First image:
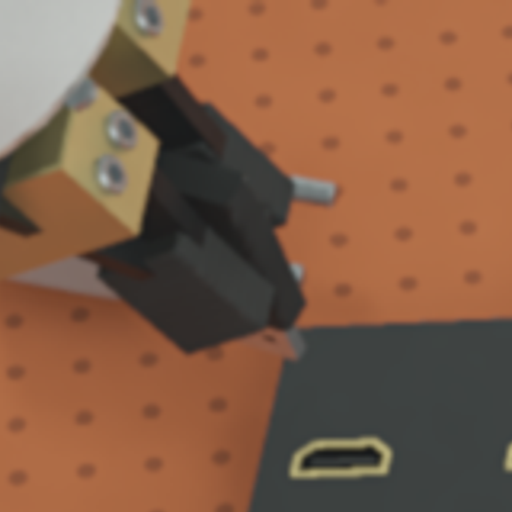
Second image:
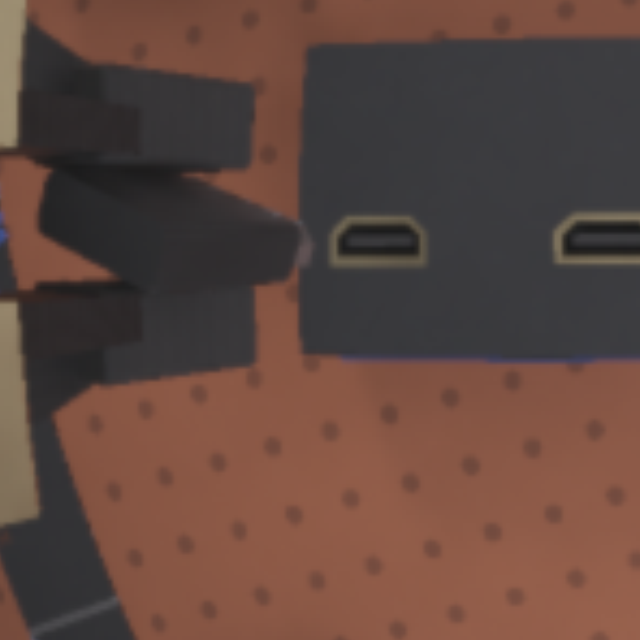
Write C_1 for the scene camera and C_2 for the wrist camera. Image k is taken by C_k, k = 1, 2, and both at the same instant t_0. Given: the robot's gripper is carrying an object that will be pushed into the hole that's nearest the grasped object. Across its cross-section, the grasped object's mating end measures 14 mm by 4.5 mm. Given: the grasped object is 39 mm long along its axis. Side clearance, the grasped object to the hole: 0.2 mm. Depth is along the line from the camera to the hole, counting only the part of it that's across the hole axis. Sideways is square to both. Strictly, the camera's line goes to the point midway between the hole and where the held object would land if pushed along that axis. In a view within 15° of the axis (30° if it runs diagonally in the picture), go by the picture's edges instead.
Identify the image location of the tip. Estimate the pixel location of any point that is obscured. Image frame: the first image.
(267, 339)
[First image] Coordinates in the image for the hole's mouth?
(341, 458)
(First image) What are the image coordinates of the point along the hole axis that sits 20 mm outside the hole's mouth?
(303, 379)
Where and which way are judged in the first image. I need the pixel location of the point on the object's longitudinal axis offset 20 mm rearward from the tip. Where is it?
(229, 258)
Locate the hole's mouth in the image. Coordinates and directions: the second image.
(378, 240)
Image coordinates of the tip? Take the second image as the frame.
(269, 228)
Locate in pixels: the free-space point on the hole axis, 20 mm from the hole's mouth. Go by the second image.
(319, 234)
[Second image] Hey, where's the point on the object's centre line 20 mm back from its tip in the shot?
(192, 228)
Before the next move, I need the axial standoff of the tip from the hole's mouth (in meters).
0.030
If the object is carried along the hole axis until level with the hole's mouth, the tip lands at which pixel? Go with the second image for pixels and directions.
(361, 237)
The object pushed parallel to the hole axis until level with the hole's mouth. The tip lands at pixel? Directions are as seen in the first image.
(326, 456)
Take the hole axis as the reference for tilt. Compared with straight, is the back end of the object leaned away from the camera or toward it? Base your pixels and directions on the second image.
Toward the camera
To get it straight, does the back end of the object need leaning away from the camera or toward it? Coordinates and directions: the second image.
Away from the camera
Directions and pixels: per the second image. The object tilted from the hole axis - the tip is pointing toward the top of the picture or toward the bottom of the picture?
up
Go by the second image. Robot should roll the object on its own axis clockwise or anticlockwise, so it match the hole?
anticlockwise
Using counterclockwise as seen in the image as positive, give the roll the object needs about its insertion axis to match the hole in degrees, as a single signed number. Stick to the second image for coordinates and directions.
20
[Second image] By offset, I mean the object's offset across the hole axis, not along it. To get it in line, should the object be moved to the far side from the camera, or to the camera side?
To the camera side, 3 mm.
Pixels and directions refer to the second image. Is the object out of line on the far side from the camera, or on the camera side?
On the far side from the camera, 3 mm.
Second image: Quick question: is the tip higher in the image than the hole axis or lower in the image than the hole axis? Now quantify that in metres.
0.000 m
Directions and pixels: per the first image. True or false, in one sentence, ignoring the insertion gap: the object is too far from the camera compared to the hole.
True, it is too far from the camera.
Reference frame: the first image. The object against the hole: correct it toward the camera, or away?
toward the camera
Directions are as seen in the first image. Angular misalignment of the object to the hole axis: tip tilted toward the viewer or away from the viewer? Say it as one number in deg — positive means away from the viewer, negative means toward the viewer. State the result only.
4
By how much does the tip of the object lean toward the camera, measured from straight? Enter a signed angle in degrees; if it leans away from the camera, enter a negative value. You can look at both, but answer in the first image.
-4°
